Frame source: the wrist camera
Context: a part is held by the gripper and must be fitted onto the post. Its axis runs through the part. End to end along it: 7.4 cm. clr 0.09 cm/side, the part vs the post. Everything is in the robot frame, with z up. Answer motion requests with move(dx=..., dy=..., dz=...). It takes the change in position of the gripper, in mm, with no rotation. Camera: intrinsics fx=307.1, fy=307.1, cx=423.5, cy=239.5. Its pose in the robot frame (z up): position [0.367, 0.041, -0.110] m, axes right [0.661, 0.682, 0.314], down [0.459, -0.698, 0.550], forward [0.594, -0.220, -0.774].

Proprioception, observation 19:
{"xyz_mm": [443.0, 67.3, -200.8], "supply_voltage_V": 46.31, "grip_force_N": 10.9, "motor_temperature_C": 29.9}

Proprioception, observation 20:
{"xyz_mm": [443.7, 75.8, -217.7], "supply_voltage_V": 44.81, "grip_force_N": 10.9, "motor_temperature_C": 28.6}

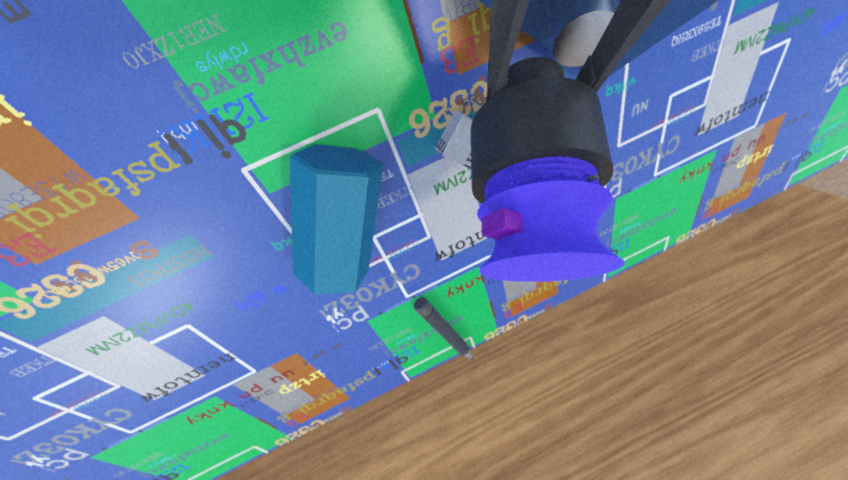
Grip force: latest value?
10.9 N

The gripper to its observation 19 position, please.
move(dx=-0.7, dy=-8.5, dz=16.9)
